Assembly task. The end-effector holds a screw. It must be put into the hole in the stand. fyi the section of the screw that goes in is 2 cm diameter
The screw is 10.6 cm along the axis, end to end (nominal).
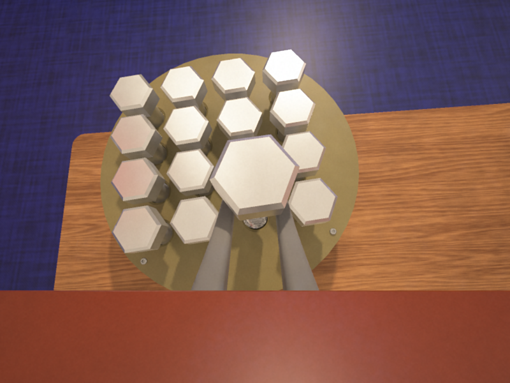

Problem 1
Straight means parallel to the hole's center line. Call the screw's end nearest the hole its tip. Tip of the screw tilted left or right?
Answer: Left
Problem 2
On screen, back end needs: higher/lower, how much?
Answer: Lower, 2°
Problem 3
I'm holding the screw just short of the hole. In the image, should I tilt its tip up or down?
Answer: Up
